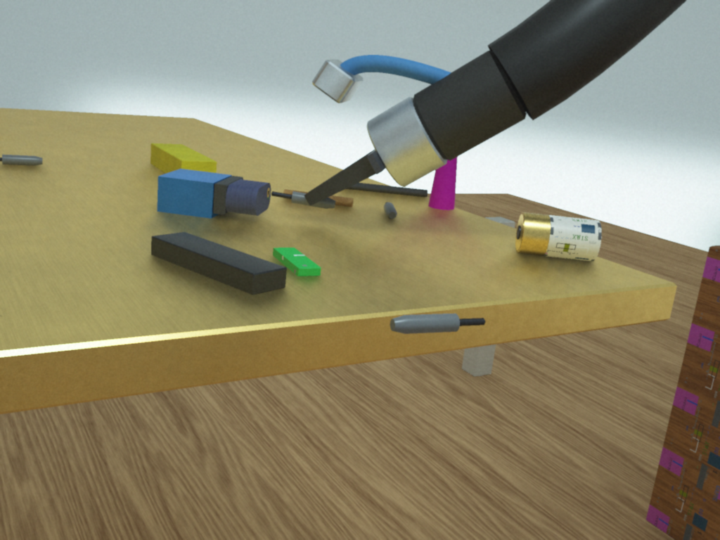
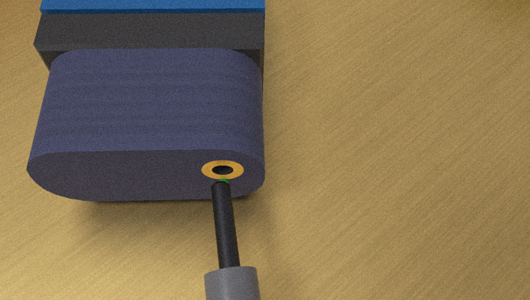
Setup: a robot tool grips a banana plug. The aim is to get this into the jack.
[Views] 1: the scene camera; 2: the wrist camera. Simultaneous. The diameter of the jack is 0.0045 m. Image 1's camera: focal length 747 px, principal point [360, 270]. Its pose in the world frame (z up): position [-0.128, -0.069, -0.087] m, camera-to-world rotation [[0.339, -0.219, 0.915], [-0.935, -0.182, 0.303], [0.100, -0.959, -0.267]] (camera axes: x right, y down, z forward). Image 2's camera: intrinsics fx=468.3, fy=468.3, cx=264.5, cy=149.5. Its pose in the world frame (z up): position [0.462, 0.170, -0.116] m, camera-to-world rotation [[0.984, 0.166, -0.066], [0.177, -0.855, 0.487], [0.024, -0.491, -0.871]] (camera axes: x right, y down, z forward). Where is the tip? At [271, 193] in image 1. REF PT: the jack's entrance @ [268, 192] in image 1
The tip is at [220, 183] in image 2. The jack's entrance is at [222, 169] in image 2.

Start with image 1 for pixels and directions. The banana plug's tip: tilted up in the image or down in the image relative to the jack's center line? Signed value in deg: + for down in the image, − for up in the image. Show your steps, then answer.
Tip at [271, 193]
50 mm back along its center line: [329, 203]
If it were straight, that would be at [328, 200]
The difference has a component of 2.8 px down in the image
At about 1.17 px/mm, that's 2.8 / 1.17 = 2.4 mm
Its rear end leans asin(2.4 / 50) = 3° that way, so its tip points up in the image
So: -3
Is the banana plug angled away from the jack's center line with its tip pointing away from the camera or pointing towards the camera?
towards
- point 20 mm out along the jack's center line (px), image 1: [291, 195]
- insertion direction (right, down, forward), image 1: [-0.99, -0.13, 0.10]
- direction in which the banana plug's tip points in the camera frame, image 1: [-0.99, -0.17, -0.03]
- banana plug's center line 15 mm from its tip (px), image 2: [228, 256]
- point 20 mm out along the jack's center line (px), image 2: [221, 266]
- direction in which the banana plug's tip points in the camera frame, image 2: [-0.15, -0.90, 0.42]
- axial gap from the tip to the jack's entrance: 3.0 mm
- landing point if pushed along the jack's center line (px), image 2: [220, 170]
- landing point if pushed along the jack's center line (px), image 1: [268, 193]
